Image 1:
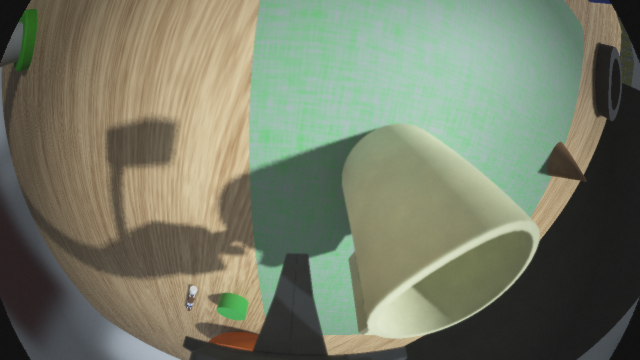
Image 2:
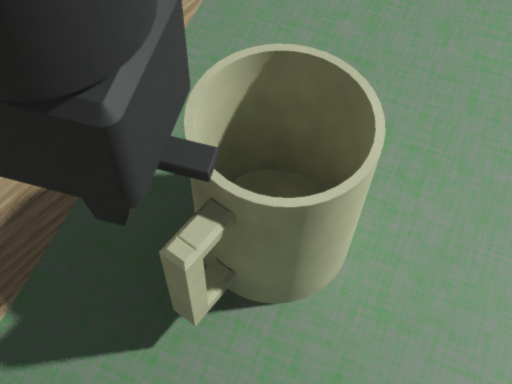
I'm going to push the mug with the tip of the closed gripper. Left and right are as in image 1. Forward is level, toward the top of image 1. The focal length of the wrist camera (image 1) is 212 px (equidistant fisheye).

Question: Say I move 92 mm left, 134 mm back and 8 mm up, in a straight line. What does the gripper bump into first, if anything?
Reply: Nothing

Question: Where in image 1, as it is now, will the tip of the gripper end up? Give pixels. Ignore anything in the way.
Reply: (224, 330)

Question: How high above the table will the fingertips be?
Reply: 46 mm

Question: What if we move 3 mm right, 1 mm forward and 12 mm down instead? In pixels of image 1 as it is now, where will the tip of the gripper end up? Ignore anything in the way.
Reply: (304, 240)

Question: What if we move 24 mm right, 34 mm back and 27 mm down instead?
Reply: (334, 257)

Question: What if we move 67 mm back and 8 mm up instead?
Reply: (303, 314)
